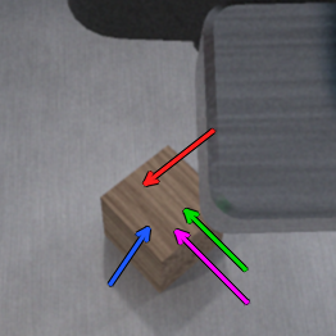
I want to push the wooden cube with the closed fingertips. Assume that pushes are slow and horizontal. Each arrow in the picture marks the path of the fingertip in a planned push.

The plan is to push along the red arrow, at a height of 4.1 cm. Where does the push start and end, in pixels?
From (212, 130) to (145, 183)

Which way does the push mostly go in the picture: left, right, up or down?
left

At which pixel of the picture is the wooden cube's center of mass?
(164, 220)

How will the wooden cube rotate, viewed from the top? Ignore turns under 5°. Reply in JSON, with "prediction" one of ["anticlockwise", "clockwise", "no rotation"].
{"prediction": "anticlockwise"}
